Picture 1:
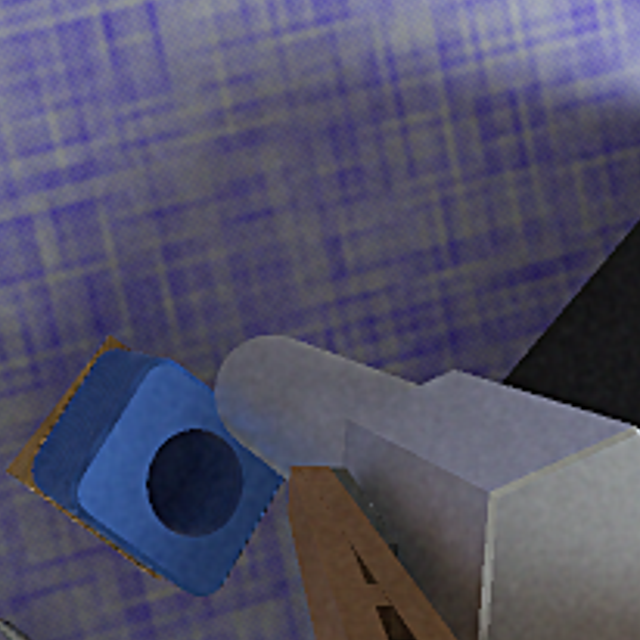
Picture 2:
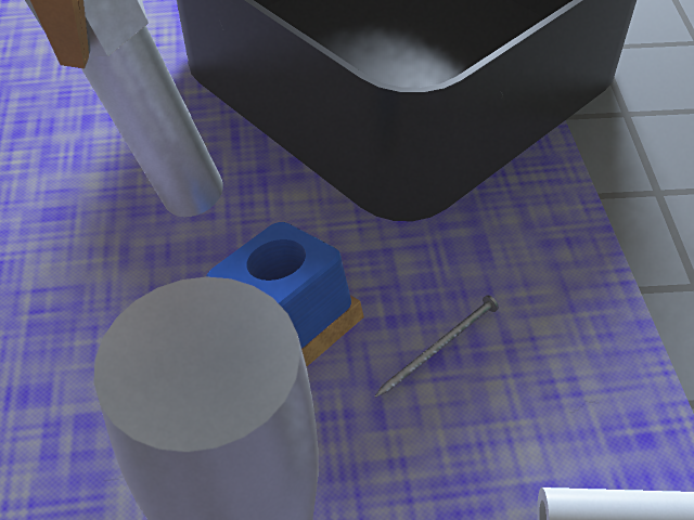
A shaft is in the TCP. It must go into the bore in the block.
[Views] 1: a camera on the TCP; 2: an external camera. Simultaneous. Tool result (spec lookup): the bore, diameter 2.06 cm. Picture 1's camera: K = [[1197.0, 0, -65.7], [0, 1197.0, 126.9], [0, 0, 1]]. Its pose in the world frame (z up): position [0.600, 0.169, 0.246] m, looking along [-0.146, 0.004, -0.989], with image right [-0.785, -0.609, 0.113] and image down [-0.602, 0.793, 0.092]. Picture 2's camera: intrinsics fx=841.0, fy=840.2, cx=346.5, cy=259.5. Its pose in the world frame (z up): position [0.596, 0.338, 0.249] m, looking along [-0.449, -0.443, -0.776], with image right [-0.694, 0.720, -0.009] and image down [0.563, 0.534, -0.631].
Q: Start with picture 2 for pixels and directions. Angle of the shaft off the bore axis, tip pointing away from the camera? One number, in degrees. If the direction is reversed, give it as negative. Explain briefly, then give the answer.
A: If it were straight, the shaft would be seen about 57° from end-on
It's seen about 43° from end-on
Its rear end leans 57 - 43 = 14° towards the camera, so its tip points away from the camera
So: 14
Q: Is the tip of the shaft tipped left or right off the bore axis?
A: Right
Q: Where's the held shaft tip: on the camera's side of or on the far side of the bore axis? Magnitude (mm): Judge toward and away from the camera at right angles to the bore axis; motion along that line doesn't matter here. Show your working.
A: Picture 2: tip at [192, 191], bore at [276, 259]
Picture 1: tip at [273, 394], bore at [195, 482]
Let g be the gap along the axis, d the offset away from picture 2's camera, and s the offset to the right in picture 2
s ≈ -18.7 mm
In picture 2 it looks 28.8 mm out along the axis: 0.77 g + 0.64 d + 0.03 s = 28.8
In picture 1 it looks -18.9 mm across the axis (down is positive): -0.76 d + 0.65 s = -18.9
Solving: g = 30.8 mm, d = 8.9 mm
So: Far side, 8.9 mm
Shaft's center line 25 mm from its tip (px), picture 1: [319, 419]
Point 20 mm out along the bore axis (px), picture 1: [246, 504]
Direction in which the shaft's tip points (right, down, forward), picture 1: [0.01, 0.07, 1.00]
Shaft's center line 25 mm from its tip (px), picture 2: [164, 140]
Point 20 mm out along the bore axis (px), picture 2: [261, 214]
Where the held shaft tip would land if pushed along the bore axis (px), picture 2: [218, 261]
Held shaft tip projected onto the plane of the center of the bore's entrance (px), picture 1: [192, 375]
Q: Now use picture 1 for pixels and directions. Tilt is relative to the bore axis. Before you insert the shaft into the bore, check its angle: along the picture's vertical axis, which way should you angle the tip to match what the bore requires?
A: Down
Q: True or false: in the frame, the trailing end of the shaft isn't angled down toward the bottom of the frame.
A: False
